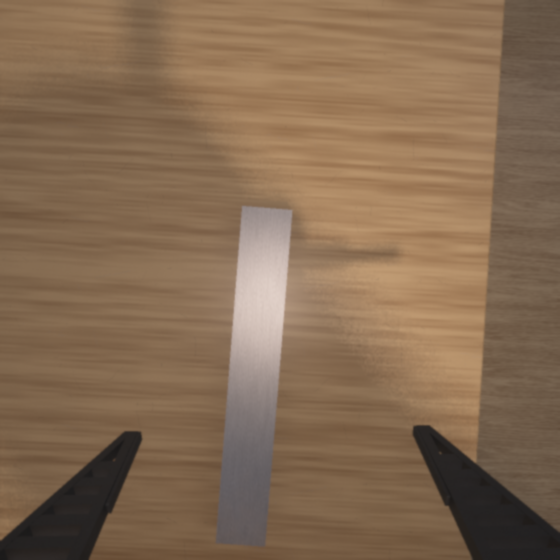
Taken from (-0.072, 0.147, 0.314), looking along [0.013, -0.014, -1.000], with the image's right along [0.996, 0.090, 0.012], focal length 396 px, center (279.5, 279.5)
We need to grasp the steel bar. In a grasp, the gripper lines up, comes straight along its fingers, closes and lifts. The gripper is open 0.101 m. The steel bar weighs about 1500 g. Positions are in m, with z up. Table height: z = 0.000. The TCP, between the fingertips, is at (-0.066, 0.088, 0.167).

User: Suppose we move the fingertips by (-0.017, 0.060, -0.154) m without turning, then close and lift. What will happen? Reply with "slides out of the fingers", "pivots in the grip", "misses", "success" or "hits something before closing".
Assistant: pivots in the grip

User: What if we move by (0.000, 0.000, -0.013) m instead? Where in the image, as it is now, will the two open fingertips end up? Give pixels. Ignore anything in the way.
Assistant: (152, 422) and (401, 417)
